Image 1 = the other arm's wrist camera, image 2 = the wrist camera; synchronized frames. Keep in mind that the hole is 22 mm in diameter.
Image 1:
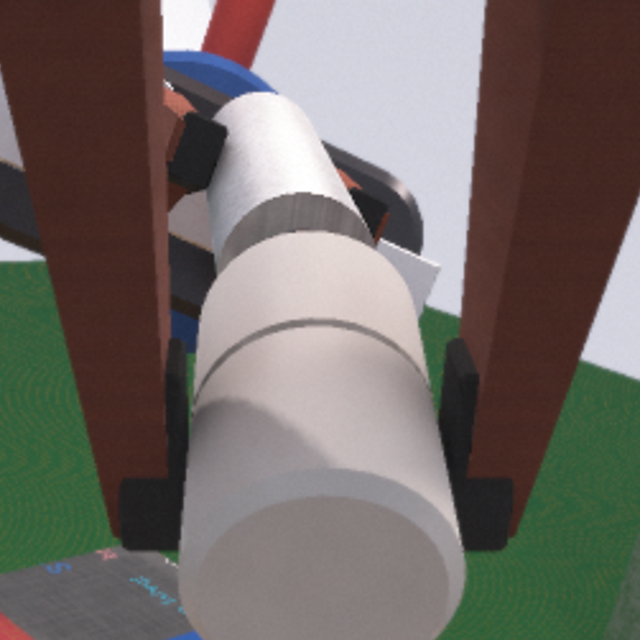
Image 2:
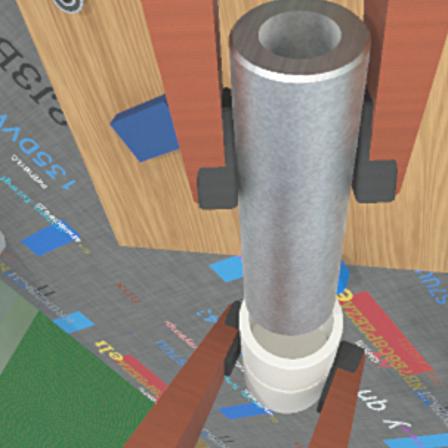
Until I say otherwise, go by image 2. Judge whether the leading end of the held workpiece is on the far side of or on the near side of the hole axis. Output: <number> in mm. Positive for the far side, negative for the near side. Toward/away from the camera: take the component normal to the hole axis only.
0
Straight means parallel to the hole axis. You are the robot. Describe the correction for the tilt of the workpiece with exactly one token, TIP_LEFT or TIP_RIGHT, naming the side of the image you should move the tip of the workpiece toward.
TIP_LEFT
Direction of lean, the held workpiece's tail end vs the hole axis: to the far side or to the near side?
far side
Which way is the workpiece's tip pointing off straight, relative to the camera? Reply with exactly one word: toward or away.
toward
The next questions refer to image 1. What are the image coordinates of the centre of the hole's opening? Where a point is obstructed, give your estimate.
x=307, y=334
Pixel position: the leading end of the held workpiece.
x=298, y=276
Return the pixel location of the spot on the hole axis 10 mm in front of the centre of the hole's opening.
x=305, y=295
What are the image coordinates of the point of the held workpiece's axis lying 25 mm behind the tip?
x=281, y=225
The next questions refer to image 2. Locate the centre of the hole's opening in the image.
x=291, y=318
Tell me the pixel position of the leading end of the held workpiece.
x=289, y=296
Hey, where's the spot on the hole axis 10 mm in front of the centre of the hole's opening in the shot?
x=292, y=303
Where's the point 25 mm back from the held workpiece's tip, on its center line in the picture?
x=292, y=230
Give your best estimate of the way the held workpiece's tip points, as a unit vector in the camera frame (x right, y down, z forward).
[0.04, 0.63, 0.78]
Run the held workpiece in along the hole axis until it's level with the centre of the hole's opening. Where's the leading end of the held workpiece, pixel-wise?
x=287, y=318
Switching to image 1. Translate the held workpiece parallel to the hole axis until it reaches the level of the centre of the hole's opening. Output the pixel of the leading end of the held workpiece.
x=300, y=331
